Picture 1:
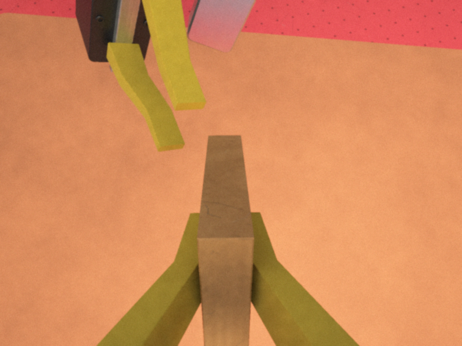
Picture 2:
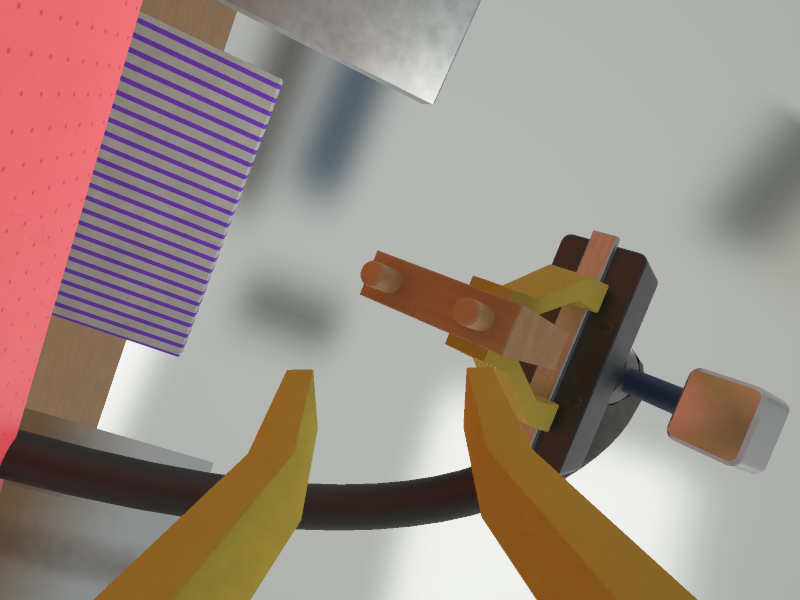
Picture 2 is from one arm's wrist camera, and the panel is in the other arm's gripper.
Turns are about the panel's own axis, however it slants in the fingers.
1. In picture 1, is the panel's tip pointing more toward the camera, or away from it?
away
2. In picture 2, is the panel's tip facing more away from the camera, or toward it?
toward
